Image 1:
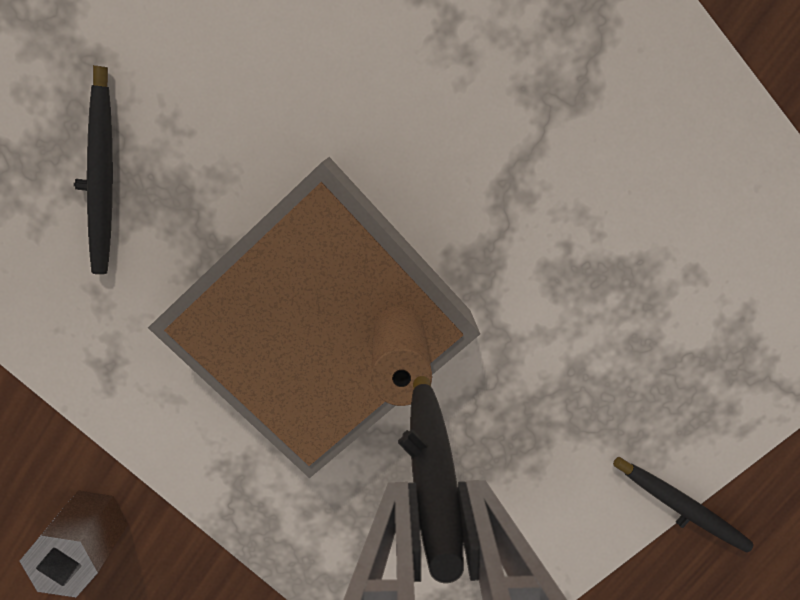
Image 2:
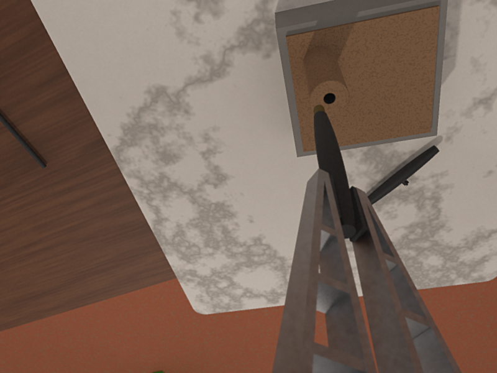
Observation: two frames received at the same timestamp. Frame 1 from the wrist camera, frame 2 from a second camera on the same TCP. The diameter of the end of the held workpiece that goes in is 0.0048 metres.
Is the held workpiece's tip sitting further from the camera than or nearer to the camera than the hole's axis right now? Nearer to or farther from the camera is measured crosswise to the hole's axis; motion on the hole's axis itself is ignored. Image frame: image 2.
Nearer
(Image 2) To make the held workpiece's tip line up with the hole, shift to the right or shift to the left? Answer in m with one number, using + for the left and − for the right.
-0.0056
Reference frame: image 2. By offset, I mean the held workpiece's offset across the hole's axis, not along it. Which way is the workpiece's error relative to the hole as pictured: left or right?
Left
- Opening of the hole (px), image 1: [401, 378]
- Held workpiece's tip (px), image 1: [421, 383]
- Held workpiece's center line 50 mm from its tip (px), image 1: [435, 483]
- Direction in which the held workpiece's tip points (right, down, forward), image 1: [-0.02, -0.27, 0.96]
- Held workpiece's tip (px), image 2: [318, 109]
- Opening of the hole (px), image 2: [329, 98]
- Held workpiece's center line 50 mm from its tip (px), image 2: [334, 179]
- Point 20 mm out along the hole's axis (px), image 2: [335, 120]
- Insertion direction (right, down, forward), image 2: [0.03, -0.61, 0.79]
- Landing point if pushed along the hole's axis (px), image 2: [316, 98]
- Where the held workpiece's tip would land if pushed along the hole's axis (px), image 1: [419, 368]
